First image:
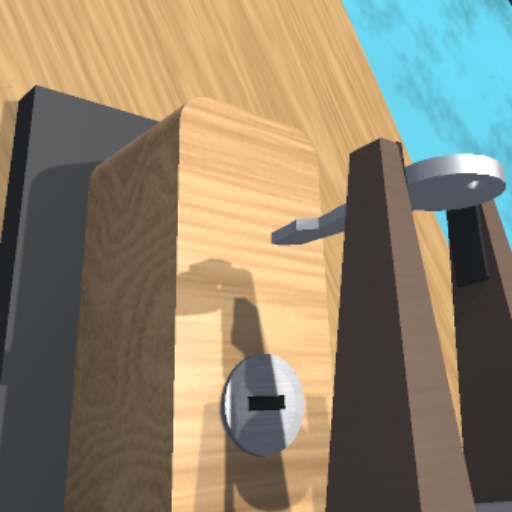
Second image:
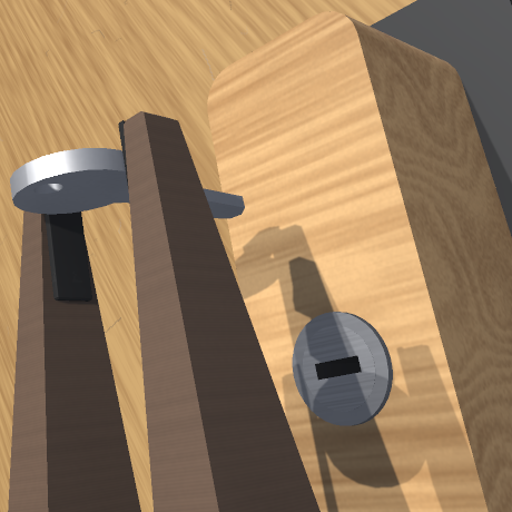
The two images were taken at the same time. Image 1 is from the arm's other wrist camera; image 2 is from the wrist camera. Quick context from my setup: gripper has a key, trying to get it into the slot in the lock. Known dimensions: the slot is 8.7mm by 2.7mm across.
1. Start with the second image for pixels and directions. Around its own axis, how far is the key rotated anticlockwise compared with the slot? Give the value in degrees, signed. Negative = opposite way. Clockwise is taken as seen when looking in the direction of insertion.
1

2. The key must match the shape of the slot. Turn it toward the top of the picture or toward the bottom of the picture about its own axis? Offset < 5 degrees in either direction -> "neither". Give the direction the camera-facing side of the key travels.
neither

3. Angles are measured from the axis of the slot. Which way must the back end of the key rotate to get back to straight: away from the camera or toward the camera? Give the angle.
Away from the camera, 7°

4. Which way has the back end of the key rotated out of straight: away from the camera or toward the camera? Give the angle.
Toward the camera, 7°

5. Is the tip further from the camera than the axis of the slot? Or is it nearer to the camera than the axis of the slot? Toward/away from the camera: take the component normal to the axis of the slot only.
Further

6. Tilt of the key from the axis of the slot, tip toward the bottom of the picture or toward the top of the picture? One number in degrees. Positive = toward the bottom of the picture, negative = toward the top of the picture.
0
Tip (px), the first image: (275, 239)
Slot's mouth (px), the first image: (266, 403)
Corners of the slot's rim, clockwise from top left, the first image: (247, 396), (284, 395), (285, 409), (248, 411)
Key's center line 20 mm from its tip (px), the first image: (356, 213)
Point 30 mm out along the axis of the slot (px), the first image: (378, 377)
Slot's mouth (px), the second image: (337, 367)
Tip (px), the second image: (234, 211)
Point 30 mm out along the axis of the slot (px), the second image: (218, 372)
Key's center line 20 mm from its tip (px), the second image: (163, 198)
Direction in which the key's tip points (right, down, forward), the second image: [0.69, 0.15, 0.71]
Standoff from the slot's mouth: 12.0 mm
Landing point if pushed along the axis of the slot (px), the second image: (276, 217)
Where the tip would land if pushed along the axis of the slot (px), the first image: (238, 255)
